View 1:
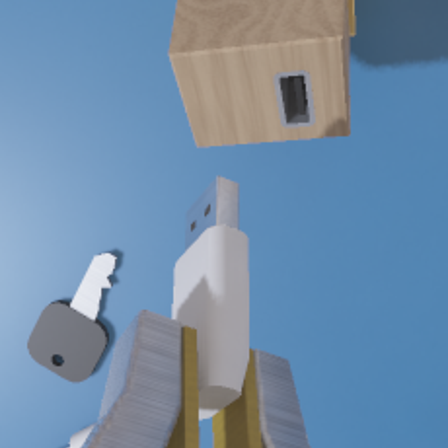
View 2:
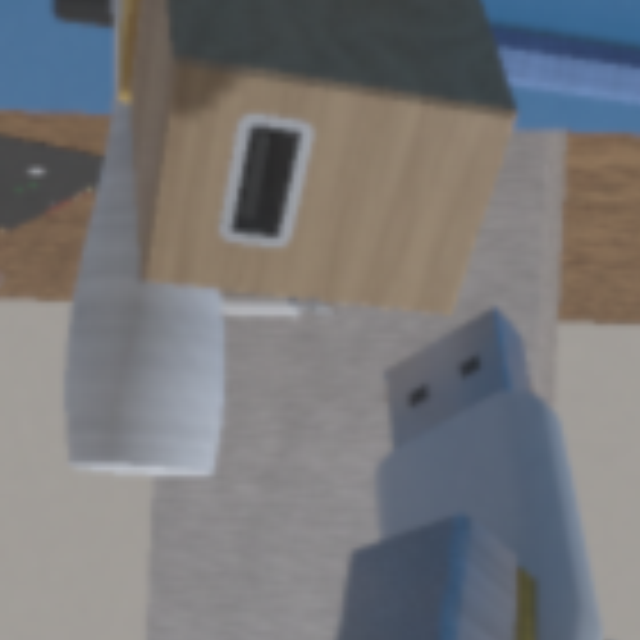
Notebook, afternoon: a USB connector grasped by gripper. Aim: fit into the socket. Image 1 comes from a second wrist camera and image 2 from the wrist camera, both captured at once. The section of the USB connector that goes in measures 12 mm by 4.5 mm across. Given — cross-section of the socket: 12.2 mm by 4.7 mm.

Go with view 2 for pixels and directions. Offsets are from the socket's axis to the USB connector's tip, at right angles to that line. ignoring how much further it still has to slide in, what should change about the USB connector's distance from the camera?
make it closer

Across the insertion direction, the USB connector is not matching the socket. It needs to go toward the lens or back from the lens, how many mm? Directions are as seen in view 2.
Toward the lens, 4.5 mm.

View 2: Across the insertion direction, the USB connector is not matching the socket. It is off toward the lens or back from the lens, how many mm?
Back from the lens, 4.5 mm.

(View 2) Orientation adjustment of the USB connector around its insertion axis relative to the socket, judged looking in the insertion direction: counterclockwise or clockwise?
counterclockwise

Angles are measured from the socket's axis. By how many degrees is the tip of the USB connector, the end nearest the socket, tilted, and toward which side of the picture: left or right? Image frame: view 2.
3.6° to the right

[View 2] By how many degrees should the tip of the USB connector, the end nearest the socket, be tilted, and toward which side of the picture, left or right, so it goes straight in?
3.6° to the left

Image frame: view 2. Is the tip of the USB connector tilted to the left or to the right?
The tip is tilted to the right.

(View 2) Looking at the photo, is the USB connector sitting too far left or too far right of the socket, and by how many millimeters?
Too far right, 13.8 mm

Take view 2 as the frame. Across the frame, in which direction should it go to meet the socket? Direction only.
left

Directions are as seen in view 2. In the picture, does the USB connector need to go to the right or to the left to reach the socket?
It needs to go to the left.
